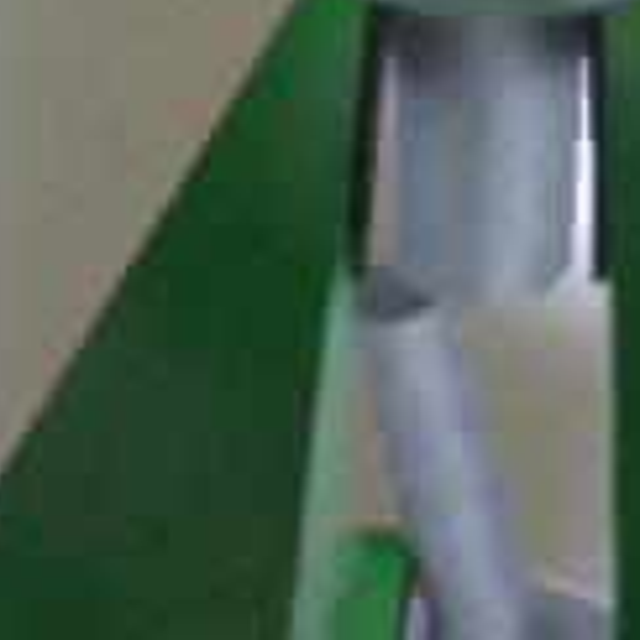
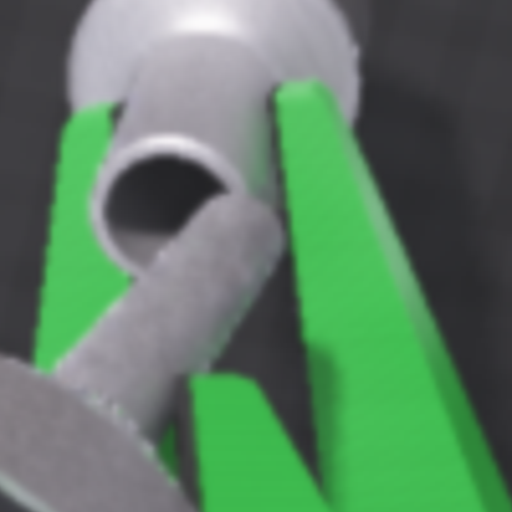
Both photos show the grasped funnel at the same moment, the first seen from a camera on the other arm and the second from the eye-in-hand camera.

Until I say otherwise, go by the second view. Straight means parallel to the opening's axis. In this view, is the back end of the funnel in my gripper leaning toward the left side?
Yes
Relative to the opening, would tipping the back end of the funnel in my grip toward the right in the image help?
Yes
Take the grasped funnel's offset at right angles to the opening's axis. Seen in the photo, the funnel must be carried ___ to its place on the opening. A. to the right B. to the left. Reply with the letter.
B
